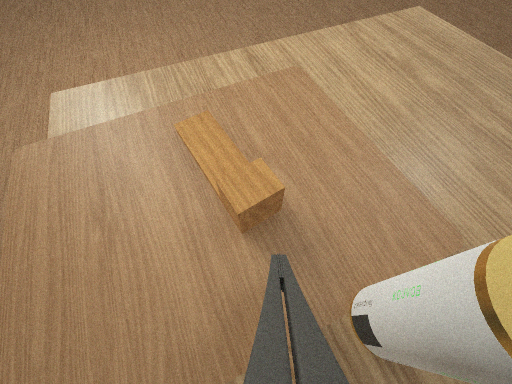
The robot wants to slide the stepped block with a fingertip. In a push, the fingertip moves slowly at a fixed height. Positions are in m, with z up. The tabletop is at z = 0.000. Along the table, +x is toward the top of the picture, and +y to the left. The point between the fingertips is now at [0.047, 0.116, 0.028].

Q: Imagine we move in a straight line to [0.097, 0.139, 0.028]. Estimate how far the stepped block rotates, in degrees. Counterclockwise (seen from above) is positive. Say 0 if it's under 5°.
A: 0
